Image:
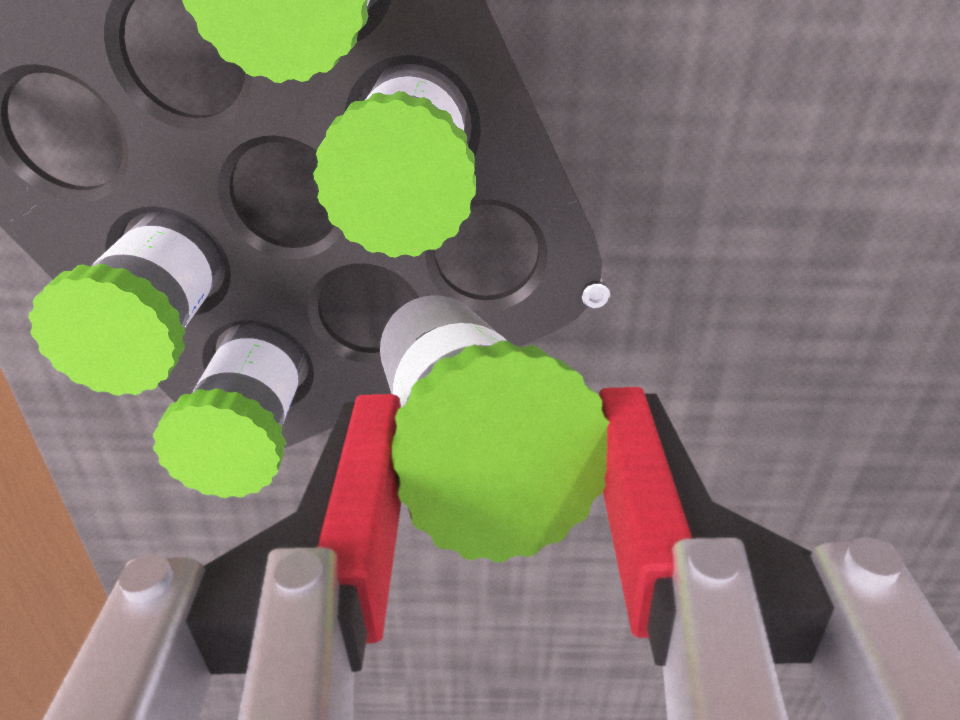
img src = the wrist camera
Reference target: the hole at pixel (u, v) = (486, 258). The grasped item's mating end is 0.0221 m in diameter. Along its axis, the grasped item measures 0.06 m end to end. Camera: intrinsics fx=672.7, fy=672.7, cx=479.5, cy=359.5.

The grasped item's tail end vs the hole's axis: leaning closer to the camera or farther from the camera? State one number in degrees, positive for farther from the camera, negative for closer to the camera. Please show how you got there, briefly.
Leading end at (433, 347)
50 mm back along its center line: (488, 431)
If it were straight, that would be at (412, 535)
The difference has a component of 86.5 px closer to the camera
At about 5.1 px/mm, that's 86.5 / 5.1 = 17.0 mm
Its tail end leans asin(17.0 / 50) = 20° that way, so its leading end points farther from the camera
=> -20

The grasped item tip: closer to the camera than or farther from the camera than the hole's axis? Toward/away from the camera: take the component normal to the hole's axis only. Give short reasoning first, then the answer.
Leading end at (433, 347), hole at (486, 258)
Gap along the axis ≈ 29.1 mm
Pushed straight in, it lands at (440, 282)
Its miss has a component of 26.5 px farther from the camera
Scale that way ≈ 3.75 px/mm
Offset = 26.5 / 3.75 = 7.1 mm
=> Farther

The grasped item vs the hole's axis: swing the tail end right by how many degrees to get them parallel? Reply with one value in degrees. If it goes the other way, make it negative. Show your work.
Leading end at (433, 347)
50 mm back along its center line: (488, 431)
If it were straight, that would be at (412, 535)
The difference has a component of 70.6 px right
At about 7.07 px/mm, that's 70.6 / 7.07 = 10.0 mm
Its tail end leans asin(10.0 / 50) = 12° that way, so its leading end points left
=> -12

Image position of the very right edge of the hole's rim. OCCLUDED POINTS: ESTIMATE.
(538, 261)

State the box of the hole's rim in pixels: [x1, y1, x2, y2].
[434, 208, 539, 304]

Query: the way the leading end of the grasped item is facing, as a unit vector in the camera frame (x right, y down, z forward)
[-0.22, -0.25, 0.94]

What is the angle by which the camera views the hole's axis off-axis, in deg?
26

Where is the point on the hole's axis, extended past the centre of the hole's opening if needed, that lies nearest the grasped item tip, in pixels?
(487, 321)
